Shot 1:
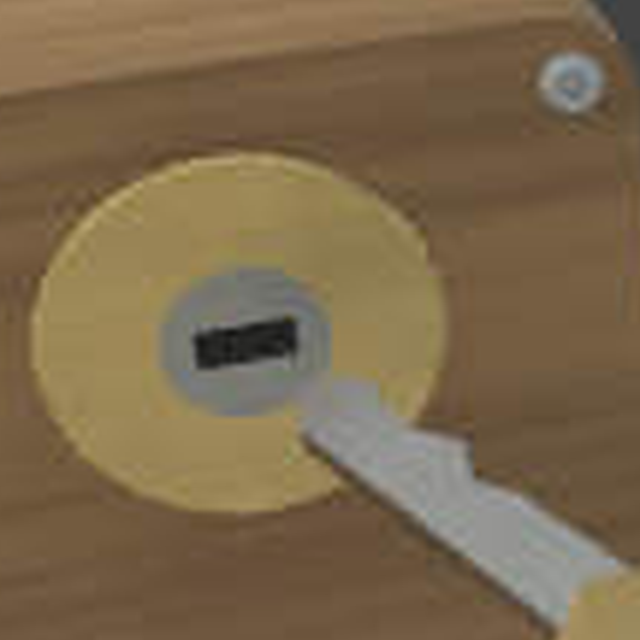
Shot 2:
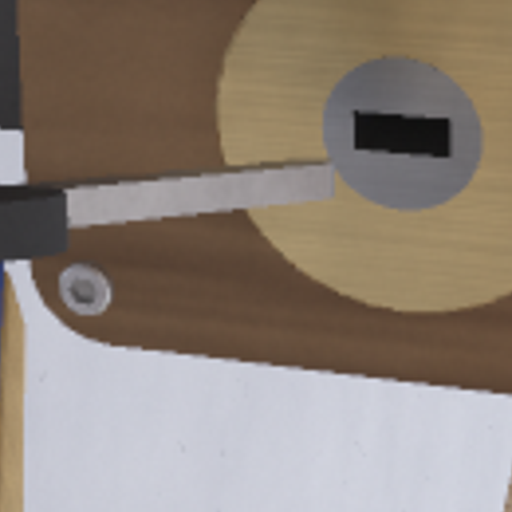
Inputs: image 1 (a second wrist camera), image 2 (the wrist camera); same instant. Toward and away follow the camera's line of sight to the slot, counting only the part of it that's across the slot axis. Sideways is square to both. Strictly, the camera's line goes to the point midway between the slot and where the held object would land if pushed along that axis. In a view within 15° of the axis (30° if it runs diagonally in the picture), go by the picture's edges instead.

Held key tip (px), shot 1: (313,393)
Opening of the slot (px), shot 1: (246,343)
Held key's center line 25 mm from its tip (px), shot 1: (541,563)
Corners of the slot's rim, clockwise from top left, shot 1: (190,333), (294,315), (300,352), (198,371)
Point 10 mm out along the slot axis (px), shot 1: (258,401)
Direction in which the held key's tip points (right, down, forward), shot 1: [-0.75, -0.47, 0.46]
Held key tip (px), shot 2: (324,176)
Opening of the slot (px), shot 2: (401,134)
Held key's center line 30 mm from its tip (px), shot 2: (27,206)
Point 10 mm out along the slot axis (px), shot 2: (375,181)
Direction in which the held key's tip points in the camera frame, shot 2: [0.75, 0.05, 0.66]
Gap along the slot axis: 10 mm
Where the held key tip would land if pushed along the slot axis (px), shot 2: (352,129)
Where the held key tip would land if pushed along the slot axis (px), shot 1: (298,334)
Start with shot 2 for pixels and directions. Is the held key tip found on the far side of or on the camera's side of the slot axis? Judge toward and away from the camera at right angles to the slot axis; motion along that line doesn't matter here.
Far side
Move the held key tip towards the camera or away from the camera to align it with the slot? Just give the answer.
Towards
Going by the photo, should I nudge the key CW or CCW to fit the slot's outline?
Nudge it 10° CW.
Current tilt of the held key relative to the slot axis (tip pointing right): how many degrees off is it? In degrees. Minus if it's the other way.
+33
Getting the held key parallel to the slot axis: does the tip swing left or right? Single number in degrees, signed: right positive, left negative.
-33
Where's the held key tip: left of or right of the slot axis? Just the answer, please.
Left
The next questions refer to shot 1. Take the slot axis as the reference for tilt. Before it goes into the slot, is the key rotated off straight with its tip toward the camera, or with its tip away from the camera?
It's rotated with its tip toward the camera.
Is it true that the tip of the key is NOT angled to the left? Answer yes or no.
no
